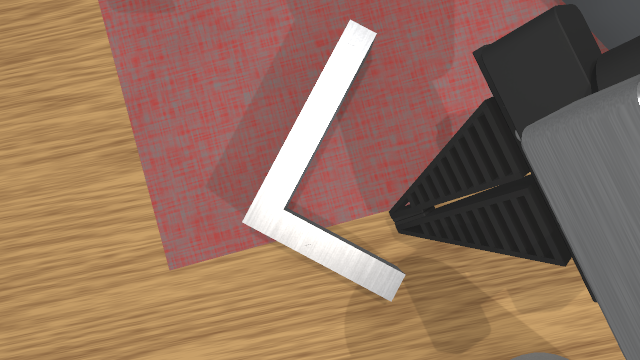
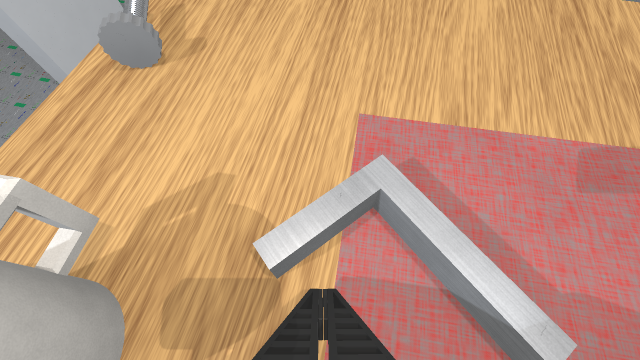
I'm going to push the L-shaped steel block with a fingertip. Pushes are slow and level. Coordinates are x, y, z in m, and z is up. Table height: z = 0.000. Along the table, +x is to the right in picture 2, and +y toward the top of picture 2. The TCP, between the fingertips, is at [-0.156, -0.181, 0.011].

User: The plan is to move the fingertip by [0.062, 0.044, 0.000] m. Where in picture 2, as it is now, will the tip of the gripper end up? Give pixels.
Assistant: [438, 209]

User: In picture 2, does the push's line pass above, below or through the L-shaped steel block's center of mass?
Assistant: Through it

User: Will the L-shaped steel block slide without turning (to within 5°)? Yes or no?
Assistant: Yes
